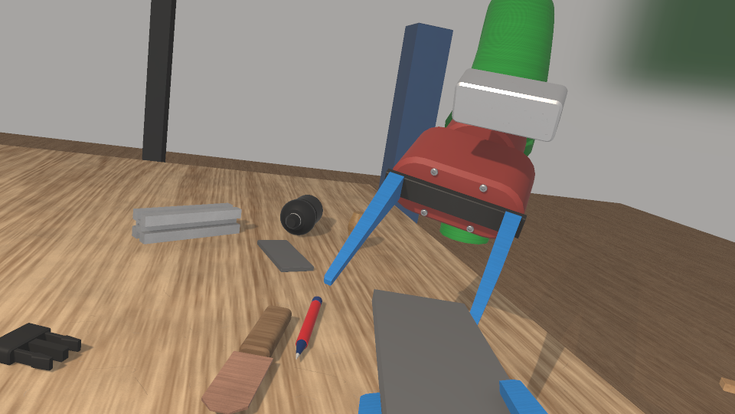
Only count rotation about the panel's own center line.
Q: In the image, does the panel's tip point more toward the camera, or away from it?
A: away
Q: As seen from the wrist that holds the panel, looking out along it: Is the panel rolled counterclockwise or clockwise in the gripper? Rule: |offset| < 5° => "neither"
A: clockwise
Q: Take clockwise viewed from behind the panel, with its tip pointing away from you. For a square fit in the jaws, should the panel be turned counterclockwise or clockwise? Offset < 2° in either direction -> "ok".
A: counterclockwise
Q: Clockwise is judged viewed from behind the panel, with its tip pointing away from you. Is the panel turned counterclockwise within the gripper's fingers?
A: no
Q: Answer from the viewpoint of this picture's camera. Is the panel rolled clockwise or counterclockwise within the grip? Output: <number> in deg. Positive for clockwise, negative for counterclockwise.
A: +15
